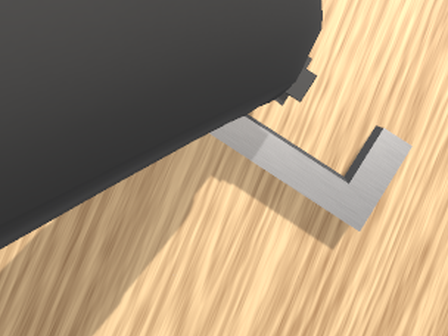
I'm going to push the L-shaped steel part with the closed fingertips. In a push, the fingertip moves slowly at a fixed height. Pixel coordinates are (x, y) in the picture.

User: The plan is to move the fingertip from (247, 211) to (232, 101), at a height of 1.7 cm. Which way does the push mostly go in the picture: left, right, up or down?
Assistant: up

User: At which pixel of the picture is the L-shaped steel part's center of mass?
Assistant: (312, 162)

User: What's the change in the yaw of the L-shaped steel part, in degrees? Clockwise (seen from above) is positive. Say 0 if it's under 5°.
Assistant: 21
